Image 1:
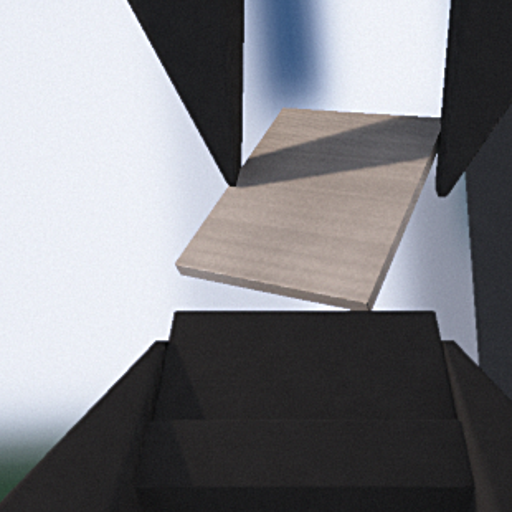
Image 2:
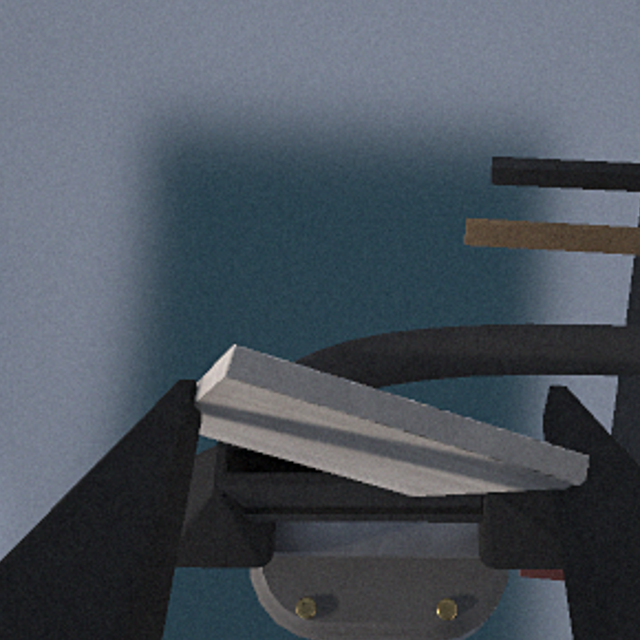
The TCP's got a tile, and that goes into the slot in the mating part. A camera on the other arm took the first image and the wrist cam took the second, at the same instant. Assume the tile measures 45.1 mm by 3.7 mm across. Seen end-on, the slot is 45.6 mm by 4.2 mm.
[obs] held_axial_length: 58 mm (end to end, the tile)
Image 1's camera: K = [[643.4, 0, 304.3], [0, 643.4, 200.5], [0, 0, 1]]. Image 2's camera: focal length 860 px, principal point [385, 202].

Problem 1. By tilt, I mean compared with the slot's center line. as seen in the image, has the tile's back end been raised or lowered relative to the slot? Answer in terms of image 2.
it's been lowered.
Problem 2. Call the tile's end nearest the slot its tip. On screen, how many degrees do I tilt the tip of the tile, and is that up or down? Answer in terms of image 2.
8.3°, down
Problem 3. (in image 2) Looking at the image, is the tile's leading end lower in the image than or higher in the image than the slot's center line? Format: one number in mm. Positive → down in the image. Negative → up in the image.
1
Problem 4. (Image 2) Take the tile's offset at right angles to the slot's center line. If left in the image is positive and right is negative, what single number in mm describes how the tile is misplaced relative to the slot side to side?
+8 mm
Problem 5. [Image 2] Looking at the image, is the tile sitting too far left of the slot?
Yes
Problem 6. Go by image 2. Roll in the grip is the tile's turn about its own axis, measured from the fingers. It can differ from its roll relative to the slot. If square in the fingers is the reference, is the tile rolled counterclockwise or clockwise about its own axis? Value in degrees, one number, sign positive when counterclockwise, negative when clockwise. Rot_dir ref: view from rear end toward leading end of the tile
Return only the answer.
-13.2
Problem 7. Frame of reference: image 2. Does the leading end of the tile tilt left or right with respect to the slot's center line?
left
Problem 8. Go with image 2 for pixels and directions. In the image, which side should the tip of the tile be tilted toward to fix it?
Right
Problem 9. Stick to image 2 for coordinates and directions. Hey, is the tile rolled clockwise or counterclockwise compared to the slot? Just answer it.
clockwise
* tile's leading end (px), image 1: [265, 287]
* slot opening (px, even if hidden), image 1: [304, 325]
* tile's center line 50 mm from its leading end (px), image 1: [350, 136]
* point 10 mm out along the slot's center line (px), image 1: [304, 287]
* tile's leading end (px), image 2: [298, 451]
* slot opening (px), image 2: [349, 459]
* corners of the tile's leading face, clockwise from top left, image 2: [176, 404], [417, 475], [413, 496], [169, 426]
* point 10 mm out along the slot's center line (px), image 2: [343, 447]
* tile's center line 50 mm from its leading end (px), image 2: [394, 425]
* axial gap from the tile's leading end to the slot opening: 9 mm
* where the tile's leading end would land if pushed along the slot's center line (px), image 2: [306, 463]
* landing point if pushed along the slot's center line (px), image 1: [263, 323]
